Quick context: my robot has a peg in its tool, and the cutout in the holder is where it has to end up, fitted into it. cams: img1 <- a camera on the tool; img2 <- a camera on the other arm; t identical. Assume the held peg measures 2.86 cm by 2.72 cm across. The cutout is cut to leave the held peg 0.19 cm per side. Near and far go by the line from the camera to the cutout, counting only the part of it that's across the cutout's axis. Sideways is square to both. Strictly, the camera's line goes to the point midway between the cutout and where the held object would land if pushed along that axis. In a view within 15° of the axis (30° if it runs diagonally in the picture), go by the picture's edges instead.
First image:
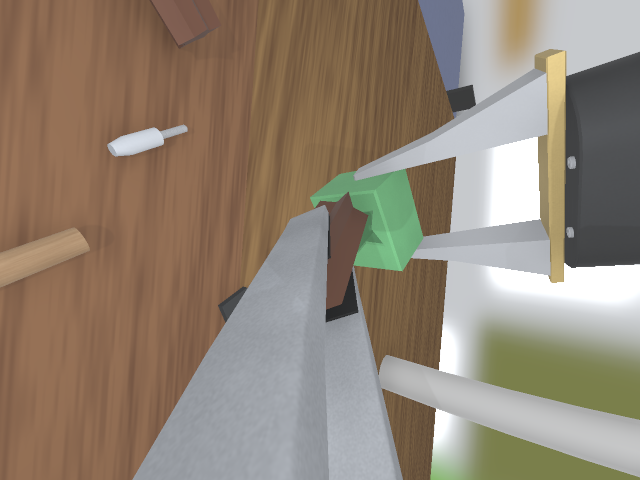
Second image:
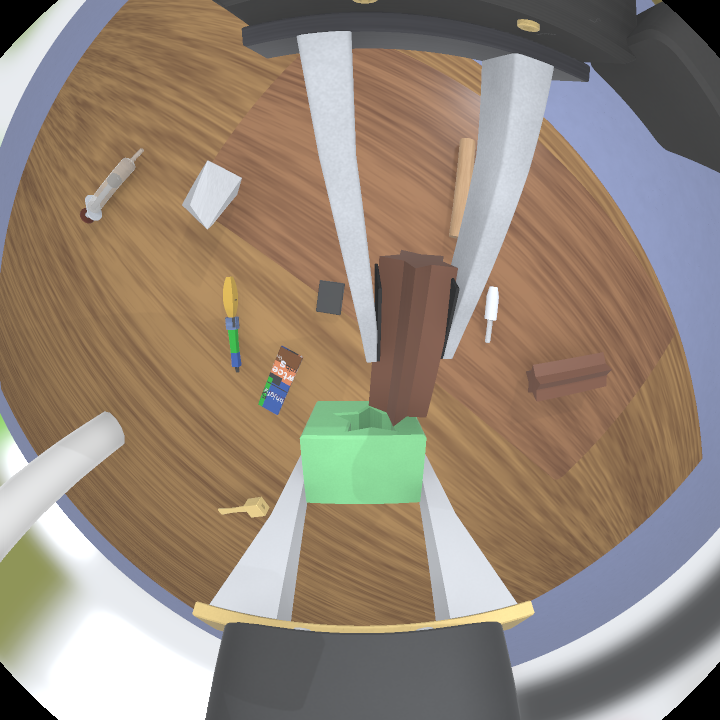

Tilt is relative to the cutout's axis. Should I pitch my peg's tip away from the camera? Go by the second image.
No.

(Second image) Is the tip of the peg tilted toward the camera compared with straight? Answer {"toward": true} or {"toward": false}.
{"toward": false}

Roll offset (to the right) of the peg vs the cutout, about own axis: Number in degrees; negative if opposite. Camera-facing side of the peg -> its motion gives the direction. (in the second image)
21

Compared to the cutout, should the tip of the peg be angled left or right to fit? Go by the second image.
Right.

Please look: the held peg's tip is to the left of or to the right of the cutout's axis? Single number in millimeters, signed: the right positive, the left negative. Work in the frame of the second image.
13.8

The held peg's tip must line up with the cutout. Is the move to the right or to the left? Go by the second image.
left
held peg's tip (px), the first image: (342, 214)
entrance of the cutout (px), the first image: (355, 228)
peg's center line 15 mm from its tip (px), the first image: (336, 226)
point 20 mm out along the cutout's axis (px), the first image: (337, 248)
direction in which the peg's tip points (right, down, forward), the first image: [0.27, -0.49, 0.82]
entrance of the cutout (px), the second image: (370, 417)
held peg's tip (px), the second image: (398, 405)
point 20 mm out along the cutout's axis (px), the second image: (371, 379)
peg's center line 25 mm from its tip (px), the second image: (405, 363)
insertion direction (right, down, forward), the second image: [0.01, 0.98, 0.18]
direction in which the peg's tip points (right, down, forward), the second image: [-0.04, 0.83, 0.55]
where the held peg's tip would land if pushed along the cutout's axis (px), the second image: (398, 417)
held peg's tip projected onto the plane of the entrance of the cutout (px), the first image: (348, 209)
